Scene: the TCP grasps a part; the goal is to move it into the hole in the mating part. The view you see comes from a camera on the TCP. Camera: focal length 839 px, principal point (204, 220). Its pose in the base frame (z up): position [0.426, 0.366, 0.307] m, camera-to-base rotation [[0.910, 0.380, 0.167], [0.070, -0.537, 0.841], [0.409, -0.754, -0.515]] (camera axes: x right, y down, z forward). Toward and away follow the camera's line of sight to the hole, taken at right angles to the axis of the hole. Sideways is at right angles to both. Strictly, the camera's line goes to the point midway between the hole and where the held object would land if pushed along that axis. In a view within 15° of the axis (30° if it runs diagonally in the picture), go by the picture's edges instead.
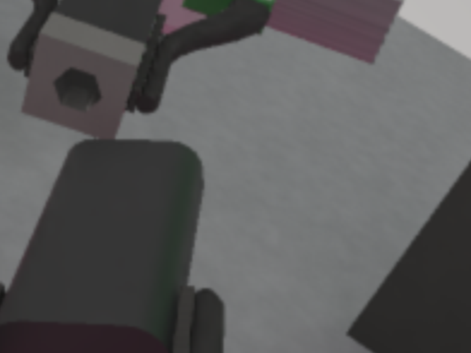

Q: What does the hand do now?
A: Roll the part 20 deg clockwise, as seen from its back end. Move the part 11.5 mm left and 2.0 mm closer to the camera. Then slide it straight in.
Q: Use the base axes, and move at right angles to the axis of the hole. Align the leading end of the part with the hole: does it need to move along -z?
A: No
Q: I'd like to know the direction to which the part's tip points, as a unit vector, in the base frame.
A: [0.00, 1.00, 0.05]
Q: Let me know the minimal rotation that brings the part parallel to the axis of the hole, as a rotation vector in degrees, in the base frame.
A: [0, 0, 0]
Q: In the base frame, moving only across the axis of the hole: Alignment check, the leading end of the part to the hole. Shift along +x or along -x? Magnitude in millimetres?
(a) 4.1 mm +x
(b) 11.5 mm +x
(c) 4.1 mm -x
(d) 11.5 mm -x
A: d
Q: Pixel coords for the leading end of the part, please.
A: (142, 151)
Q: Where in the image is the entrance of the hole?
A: (77, 90)
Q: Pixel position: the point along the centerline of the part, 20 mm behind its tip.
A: (117, 235)
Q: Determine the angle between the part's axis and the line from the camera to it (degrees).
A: 32
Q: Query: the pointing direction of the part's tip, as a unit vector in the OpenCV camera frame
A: [0.09, -0.57, 0.82]
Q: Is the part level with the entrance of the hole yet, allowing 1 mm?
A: No
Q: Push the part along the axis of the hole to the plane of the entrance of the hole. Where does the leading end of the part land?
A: (148, 130)
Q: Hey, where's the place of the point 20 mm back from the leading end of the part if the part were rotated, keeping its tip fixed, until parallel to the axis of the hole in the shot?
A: (117, 235)
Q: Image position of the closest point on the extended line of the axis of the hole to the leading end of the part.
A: (68, 109)
